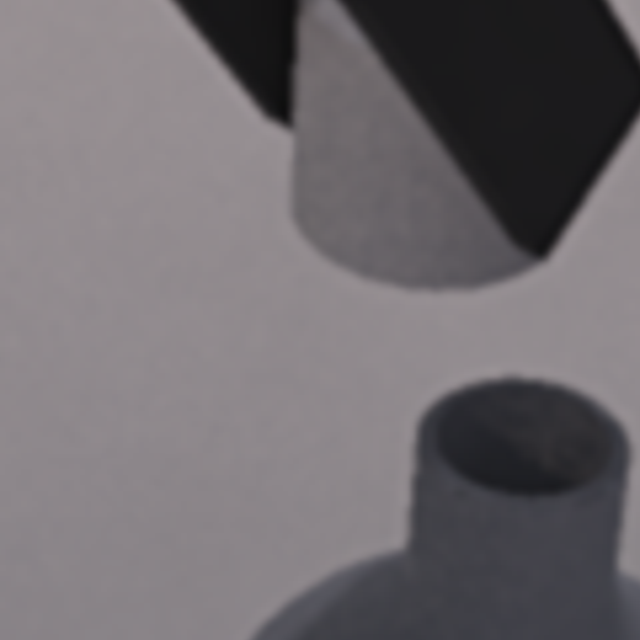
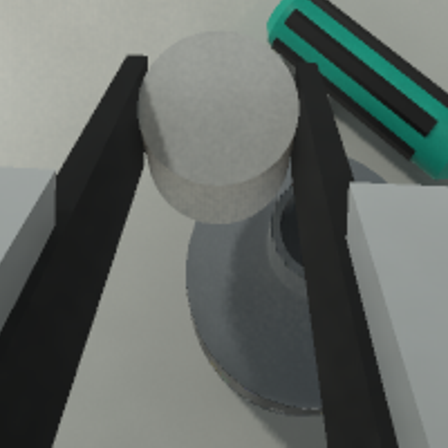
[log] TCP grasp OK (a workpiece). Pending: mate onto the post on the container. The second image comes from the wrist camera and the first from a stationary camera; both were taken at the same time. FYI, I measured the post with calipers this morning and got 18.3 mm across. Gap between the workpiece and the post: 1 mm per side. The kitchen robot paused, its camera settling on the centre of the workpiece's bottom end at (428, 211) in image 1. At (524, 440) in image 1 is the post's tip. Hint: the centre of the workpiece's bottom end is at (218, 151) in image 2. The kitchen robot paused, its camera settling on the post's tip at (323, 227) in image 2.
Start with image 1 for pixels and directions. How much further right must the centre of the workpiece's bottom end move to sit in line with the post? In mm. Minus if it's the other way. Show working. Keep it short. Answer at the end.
Leading end at (428, 211), post at (524, 440)
Gap along the axis ≈ 9.7 mm
Pushed straight on, it lands at (421, 302)
Its miss has a component of 115.3 px left
Scale that way ≈ 11.71 px/mm
Offset = 115.3 / 11.71 = 9.8 mm
So: +9.8

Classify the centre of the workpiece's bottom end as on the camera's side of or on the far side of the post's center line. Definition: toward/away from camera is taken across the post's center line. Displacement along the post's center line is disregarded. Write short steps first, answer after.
Image 1: leading end at (428, 211), post at (524, 440)
Image 2: leading end at (218, 151), post at (323, 227)
Let g be the gap along the axis, d the offset away from image 1's camera, and s the offset to the right in image 1
s ≈ -9.8 mm
In image 1 it looks 18.7 mm out along the axis: 0.79 g + 0.62 d + 0.01 s = 18.7
In image 2 it looks -20.6 mm across the axis (right is positive): -0.84 d + 0.55 s = -20.6
Solving: g = 9.6 mm, d = 18.1 mm
So: far side
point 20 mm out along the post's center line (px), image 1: (544, 246)
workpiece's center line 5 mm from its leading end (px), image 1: (432, 163)
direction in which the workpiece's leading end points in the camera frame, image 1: [-0.09, 0.78, 0.62]
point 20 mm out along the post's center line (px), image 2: (336, 195)
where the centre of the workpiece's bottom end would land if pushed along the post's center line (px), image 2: (219, 168)

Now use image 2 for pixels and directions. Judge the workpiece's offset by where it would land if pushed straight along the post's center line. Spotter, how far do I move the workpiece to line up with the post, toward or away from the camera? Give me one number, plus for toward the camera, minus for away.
+6.5 mm

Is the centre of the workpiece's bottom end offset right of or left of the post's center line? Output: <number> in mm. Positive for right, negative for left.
-19.6

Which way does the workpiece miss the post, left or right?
left
